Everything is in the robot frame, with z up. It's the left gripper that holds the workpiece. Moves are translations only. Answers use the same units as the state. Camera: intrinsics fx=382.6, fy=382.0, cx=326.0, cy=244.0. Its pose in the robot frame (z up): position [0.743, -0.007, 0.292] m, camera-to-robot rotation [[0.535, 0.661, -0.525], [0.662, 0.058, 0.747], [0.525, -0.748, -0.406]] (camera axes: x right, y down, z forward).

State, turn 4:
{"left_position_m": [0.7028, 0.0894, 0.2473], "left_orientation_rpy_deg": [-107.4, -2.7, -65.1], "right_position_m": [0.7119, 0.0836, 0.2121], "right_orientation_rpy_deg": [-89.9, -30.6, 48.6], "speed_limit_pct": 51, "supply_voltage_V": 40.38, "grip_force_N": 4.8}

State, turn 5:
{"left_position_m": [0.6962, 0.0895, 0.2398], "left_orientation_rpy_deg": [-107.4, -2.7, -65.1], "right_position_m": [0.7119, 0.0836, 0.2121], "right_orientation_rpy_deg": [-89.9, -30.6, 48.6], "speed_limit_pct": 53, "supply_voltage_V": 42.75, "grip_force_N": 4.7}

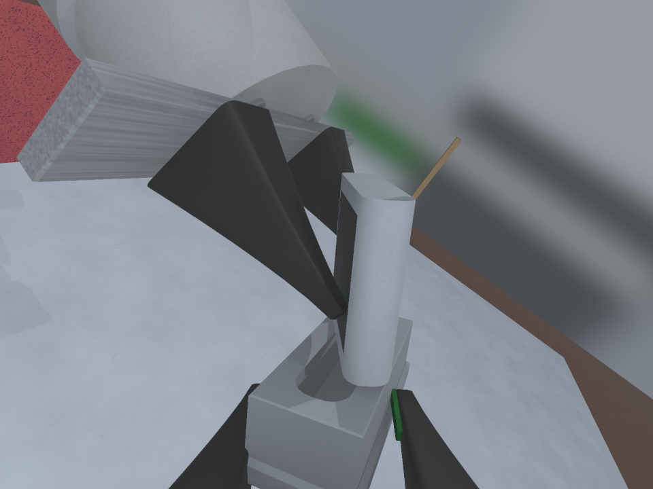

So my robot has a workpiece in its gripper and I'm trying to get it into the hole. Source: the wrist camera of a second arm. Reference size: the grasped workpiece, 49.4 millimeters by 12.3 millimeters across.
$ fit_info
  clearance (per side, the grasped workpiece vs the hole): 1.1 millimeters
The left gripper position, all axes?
[0.6962, 0.0895, 0.2398]
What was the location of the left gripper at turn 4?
[0.7028, 0.0894, 0.2473]
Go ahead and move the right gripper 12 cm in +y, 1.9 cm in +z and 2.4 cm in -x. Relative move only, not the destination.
[-0.0240, 0.1200, 0.0190]
